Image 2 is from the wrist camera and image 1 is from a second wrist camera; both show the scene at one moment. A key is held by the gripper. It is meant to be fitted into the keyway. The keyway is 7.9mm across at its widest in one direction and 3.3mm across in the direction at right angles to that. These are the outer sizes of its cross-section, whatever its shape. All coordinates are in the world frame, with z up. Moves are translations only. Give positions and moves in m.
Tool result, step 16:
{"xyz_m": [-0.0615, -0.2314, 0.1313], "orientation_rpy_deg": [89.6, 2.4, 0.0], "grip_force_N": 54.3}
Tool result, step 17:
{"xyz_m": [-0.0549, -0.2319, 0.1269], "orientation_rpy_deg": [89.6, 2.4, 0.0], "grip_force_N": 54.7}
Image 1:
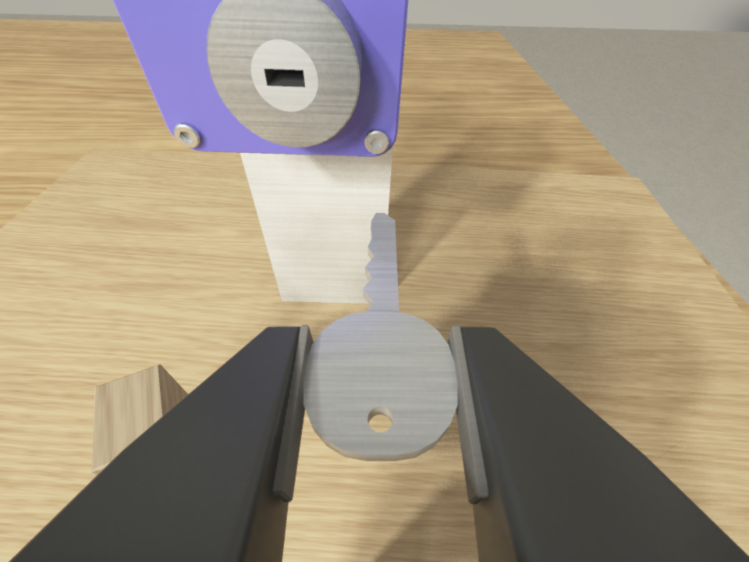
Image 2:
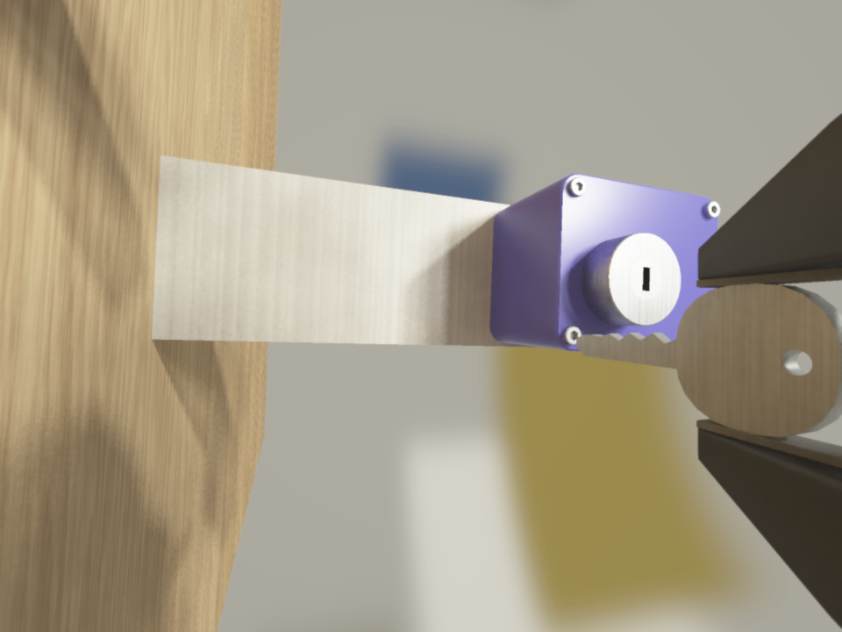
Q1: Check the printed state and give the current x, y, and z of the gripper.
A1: [-0.0549, -0.2319, 0.1269]
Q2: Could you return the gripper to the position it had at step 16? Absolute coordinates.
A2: [-0.0615, -0.2314, 0.1313]
